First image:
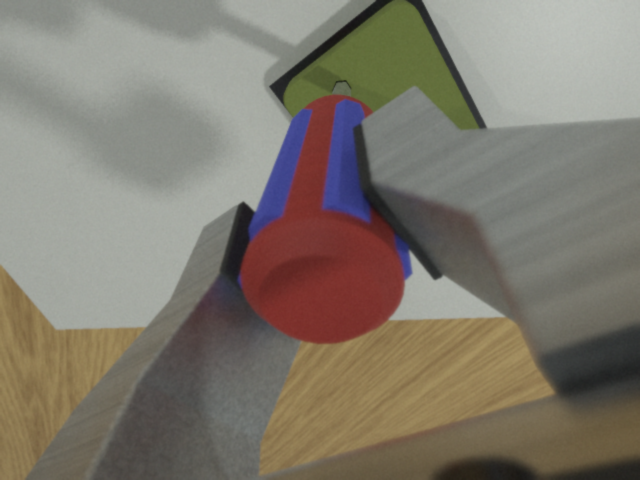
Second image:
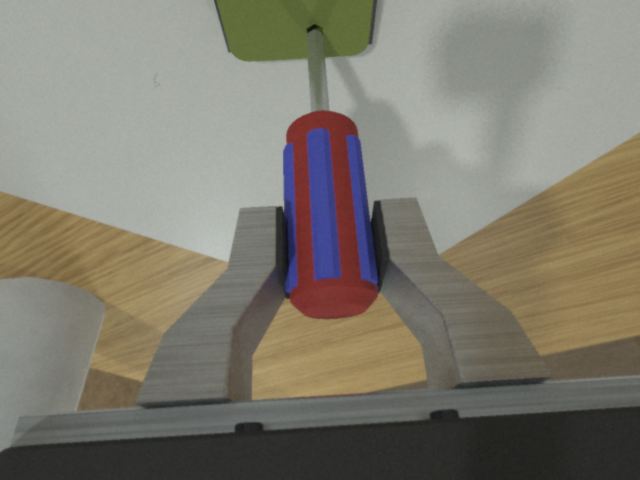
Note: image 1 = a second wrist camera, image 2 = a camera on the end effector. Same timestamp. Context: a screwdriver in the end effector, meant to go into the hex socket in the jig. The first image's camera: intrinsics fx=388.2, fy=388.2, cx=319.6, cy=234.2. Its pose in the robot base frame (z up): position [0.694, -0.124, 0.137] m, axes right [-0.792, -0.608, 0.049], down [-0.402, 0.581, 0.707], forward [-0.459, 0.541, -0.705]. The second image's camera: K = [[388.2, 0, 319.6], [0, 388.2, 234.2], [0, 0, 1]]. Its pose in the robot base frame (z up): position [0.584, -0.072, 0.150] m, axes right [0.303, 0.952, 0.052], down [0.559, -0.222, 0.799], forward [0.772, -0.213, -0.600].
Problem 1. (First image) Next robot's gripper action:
It's lined up and straight, so guide it straight in.
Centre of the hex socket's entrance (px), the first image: (341, 89)
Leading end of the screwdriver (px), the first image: (341, 90)
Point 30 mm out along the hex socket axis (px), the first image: (338, 120)
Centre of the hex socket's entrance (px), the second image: (314, 32)
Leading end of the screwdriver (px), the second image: (314, 36)
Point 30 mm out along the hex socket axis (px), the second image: (319, 97)
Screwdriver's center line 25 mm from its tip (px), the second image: (318, 90)
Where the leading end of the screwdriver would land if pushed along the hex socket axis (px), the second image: (314, 32)
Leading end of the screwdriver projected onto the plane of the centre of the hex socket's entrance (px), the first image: (342, 88)

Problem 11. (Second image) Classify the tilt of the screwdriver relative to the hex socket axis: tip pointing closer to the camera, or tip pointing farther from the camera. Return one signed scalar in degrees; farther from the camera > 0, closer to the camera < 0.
0
